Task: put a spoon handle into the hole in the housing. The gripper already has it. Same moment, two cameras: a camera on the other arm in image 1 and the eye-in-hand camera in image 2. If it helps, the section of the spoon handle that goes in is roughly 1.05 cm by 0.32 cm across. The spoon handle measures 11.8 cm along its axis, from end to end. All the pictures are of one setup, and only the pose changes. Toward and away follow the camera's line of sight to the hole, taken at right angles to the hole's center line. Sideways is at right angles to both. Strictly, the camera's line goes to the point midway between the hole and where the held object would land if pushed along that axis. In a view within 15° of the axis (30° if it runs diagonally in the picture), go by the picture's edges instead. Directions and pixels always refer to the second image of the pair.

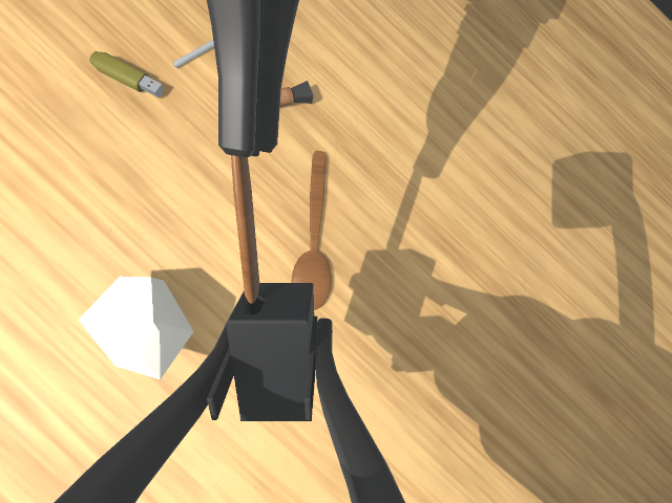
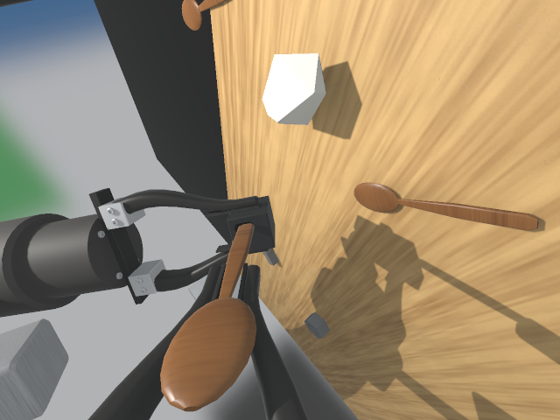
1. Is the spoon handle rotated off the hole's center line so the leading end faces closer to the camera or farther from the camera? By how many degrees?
closer, 1°
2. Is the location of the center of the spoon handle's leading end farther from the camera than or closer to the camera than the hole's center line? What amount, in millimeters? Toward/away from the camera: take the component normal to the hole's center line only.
closer, 2.2 mm
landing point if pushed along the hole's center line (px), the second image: (247, 224)
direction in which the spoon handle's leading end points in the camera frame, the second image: [0.00, -0.31, 0.95]

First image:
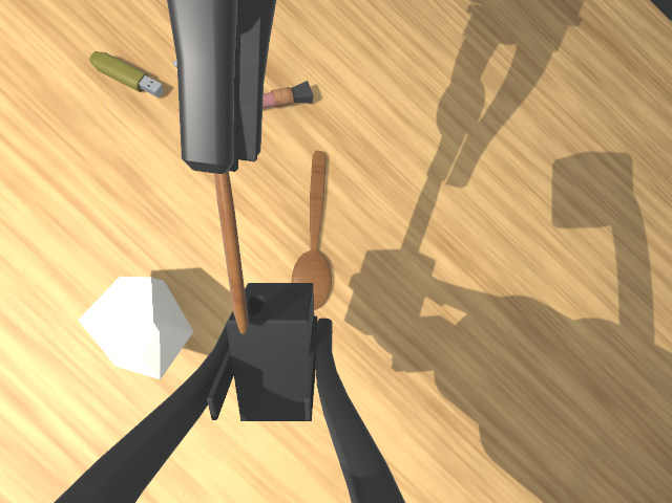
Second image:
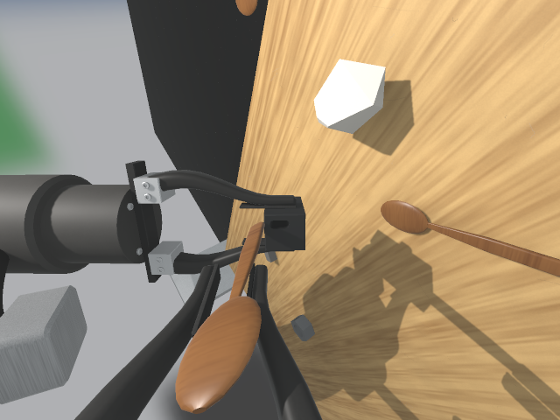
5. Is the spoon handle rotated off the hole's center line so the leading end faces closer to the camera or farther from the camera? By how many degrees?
closer, 1°
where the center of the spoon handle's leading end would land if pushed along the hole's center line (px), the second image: (258, 224)
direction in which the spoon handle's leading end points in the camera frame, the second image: [0.04, -0.32, 0.95]

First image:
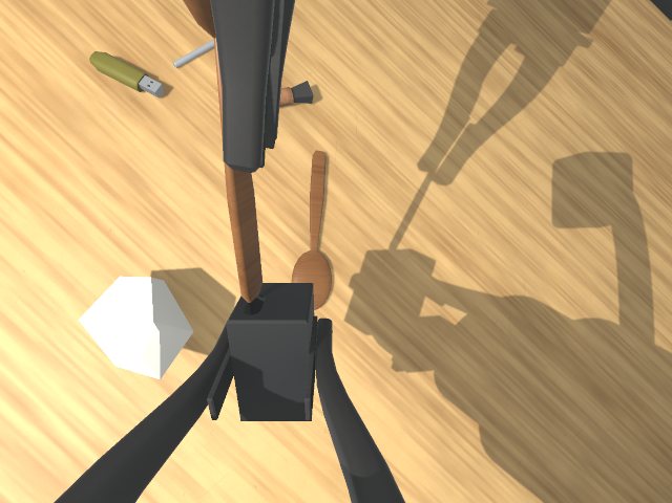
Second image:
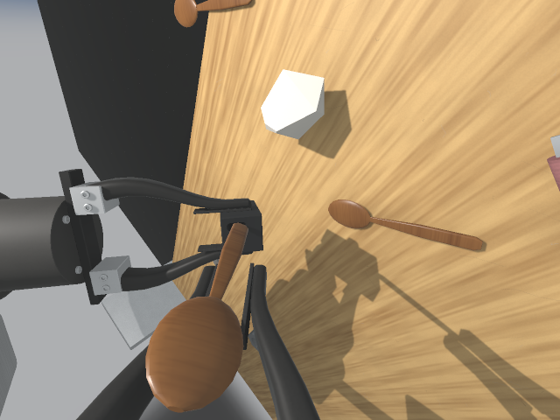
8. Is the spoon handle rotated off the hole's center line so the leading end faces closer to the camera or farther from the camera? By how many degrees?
closer, 1°
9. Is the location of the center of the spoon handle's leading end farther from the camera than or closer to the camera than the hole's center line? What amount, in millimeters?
closer, 0.7 mm
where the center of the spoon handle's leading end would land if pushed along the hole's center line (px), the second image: (241, 224)
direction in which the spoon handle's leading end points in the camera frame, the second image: [0.00, -0.31, 0.95]

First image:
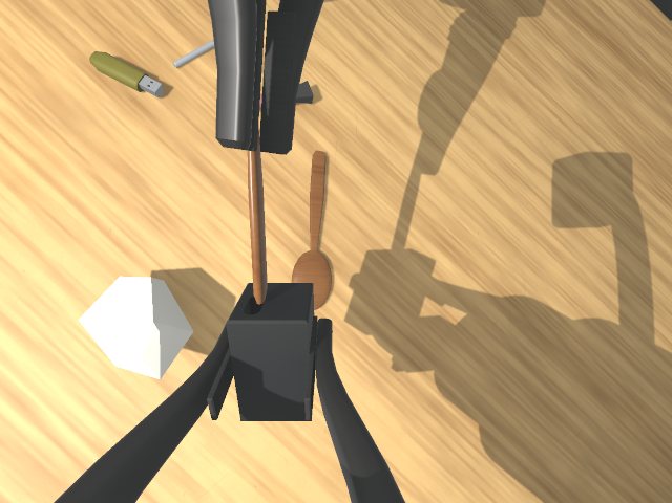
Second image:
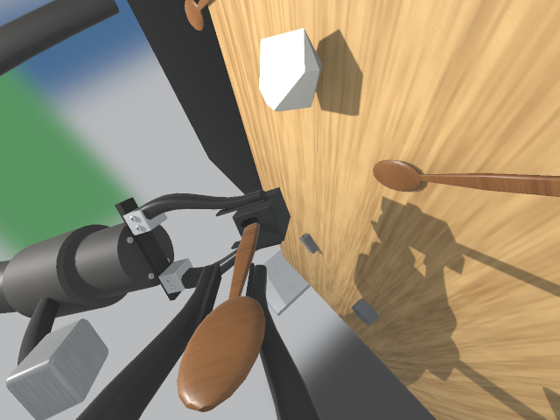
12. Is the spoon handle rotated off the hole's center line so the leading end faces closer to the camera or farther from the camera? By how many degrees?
farther, 6°
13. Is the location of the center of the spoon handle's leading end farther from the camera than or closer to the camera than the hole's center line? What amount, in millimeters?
farther, 0.1 mm
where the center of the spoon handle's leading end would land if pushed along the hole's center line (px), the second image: (252, 224)
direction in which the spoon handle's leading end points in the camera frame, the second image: [0.00, -0.31, 0.95]

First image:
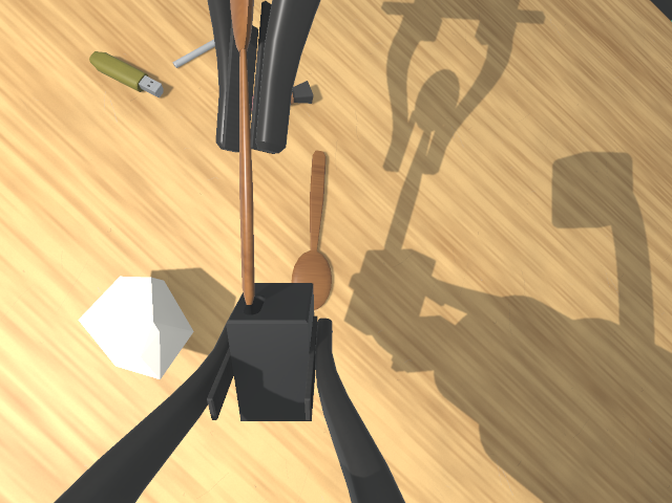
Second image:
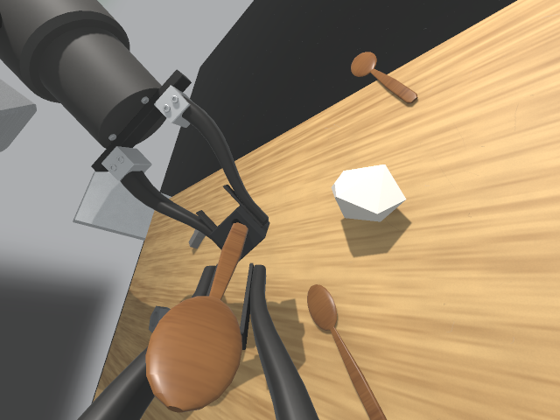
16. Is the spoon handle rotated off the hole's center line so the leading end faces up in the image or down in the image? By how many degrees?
up, 7°
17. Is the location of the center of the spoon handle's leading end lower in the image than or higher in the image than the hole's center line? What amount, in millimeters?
higher, 1.4 mm
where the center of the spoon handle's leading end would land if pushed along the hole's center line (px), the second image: (241, 224)
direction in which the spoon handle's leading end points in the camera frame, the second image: [0.00, -0.31, 0.95]

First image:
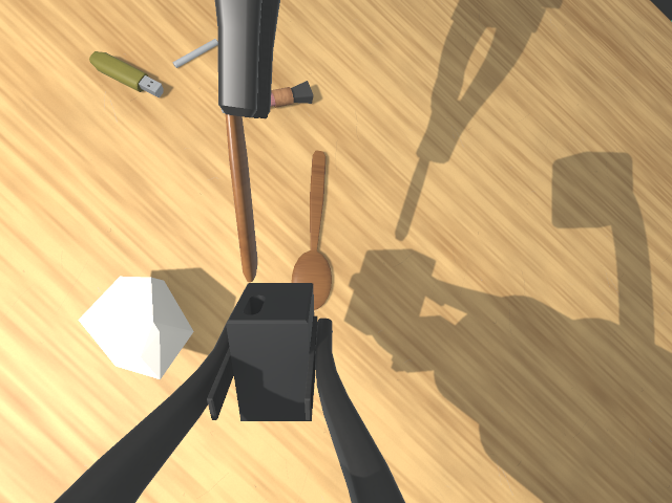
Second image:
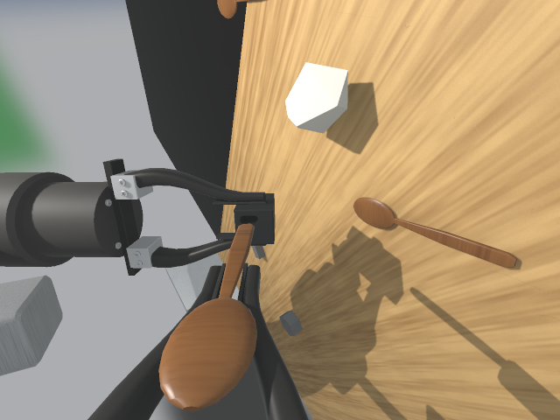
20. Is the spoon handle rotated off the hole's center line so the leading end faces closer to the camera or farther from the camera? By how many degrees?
0°
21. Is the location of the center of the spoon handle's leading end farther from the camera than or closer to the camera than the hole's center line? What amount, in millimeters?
0.0 mm
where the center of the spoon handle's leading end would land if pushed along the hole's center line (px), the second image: (248, 219)
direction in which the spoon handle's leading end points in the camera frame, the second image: [0.00, -0.31, 0.95]
